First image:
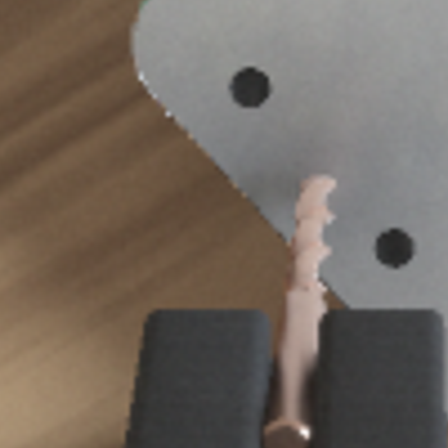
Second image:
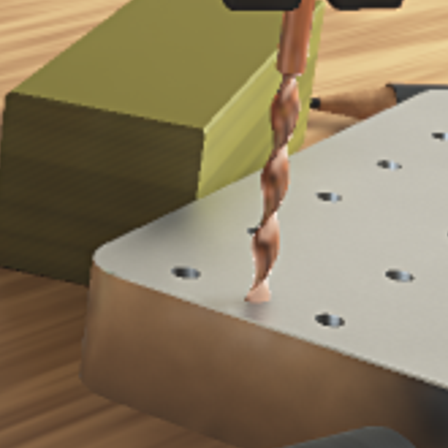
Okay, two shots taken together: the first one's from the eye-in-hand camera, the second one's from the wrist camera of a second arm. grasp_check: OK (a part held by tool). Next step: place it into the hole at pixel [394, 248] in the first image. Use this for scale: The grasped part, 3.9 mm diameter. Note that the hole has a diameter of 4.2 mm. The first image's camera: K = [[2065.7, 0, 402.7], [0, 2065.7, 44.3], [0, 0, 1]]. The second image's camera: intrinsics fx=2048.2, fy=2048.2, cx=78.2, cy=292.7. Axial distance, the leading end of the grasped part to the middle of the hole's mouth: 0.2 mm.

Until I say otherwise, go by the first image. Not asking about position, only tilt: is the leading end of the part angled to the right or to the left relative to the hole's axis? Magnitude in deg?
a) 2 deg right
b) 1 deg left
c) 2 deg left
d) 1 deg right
a
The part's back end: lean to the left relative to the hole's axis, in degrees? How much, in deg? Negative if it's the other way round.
2
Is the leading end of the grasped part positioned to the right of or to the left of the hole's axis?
left
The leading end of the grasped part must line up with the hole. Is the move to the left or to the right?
right
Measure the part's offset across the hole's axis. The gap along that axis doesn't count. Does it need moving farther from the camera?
Yes.
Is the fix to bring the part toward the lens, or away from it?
Away from the lens, 7 mm.
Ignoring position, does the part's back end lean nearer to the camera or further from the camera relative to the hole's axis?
further
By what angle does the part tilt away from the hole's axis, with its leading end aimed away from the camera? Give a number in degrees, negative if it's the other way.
-4
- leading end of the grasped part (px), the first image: (318, 185)
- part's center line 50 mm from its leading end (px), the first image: (293, 387)
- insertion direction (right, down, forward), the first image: [-0.03, -0.19, 0.98]
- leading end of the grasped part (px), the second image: (257, 299)
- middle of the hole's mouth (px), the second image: (329, 320)
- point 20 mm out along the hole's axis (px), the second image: (352, 181)
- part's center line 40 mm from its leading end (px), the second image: (297, 22)
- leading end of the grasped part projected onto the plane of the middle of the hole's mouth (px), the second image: (257, 300)
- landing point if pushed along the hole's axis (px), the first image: (318, 184)
